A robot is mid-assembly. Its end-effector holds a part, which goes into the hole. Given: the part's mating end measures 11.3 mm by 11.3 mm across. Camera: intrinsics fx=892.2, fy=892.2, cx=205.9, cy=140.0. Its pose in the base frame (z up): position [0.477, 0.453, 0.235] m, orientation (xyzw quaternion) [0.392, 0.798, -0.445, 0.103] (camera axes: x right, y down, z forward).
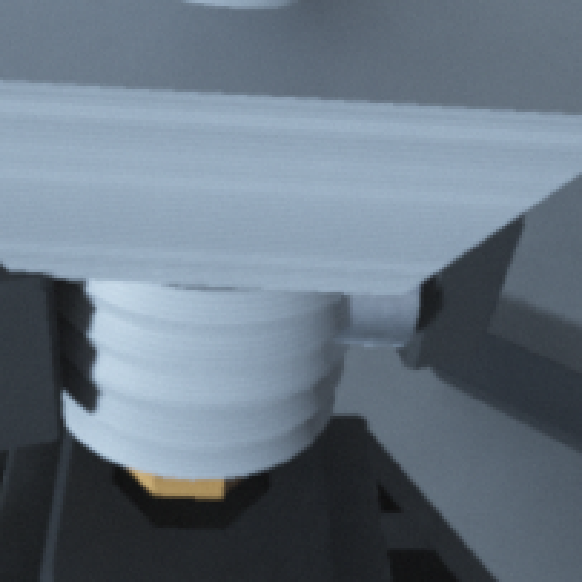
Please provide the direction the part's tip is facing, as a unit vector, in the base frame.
[0.48, -0.30, -0.82]
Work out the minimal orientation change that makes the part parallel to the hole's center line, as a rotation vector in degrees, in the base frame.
[2, 1, 1]
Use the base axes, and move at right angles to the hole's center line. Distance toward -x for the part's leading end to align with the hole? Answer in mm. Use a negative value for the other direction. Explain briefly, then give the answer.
Move to the right ≈ 0.4 mm, along [-0.65, 0.54, -0.54]
Move away from the viewer ≈ 0.1 mm, along [-0.59, -0.80, -0.09]
x: 0.4 × -0.65 + 0.1 × -0.59 = -0.3 mm
Answer: 0.3
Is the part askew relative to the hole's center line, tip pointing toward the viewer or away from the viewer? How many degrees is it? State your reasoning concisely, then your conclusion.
If it were straight, the part would be seen about 35° from end-on
It's seen about 33° from end-on
Its rear end leans 35 - 33 = 2° toward the viewer, so its tip points away from the viewer
Answer: Away, 2°
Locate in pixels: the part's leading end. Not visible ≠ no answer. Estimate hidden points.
(188, 427)
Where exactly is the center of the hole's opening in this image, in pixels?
(193, 454)
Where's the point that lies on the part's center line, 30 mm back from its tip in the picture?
(219, 98)
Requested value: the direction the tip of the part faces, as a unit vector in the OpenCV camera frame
[-0.07, 0.78, 0.63]
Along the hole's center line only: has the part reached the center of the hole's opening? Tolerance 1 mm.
No
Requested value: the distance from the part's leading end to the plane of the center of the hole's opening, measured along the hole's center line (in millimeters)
3.5 mm
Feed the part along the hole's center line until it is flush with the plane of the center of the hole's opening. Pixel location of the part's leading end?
(187, 455)
